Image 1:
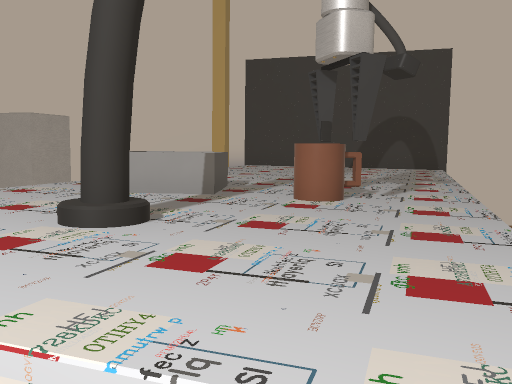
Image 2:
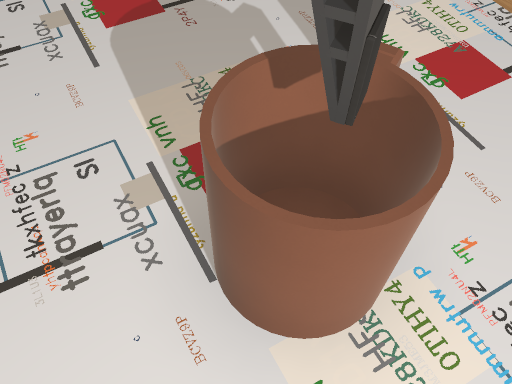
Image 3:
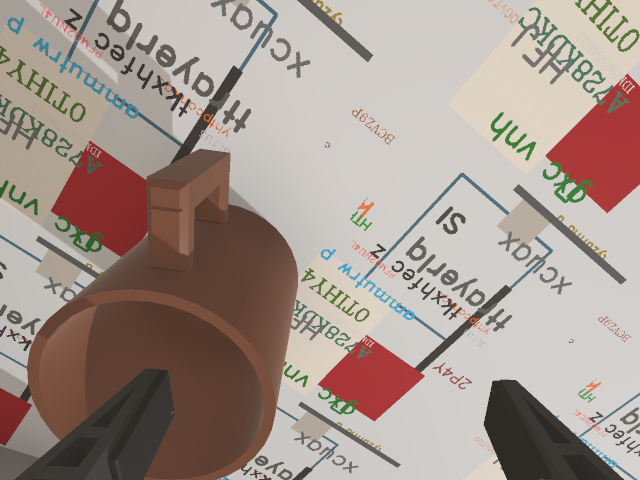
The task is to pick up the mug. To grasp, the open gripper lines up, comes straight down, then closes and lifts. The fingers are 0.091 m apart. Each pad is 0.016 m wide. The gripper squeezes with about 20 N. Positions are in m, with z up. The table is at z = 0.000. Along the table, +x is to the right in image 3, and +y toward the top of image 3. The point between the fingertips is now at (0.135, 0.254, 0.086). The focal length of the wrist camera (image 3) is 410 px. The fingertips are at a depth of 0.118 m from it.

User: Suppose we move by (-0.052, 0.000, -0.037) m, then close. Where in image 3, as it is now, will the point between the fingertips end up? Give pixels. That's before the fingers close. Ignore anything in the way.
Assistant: (192, 322)

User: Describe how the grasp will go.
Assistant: It's held firmly, and lifts cleanly.

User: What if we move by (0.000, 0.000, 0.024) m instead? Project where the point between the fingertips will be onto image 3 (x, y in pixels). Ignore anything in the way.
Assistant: (326, 469)

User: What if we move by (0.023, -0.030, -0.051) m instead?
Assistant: (383, 366)

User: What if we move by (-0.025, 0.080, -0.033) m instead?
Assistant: (246, 97)
